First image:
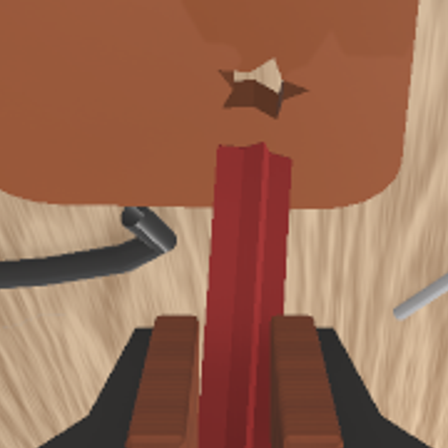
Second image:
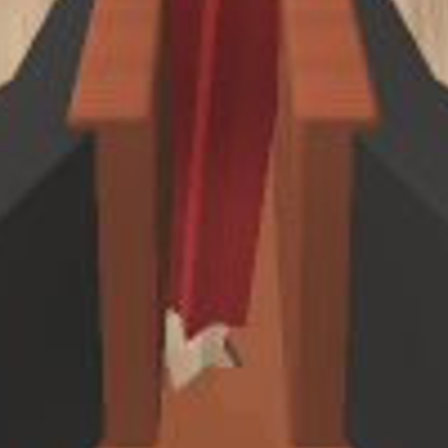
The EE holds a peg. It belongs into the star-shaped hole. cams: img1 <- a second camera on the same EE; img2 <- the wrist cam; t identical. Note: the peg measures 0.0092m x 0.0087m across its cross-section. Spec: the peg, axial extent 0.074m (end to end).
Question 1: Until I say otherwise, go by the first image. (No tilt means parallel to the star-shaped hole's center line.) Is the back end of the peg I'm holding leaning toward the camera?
No.
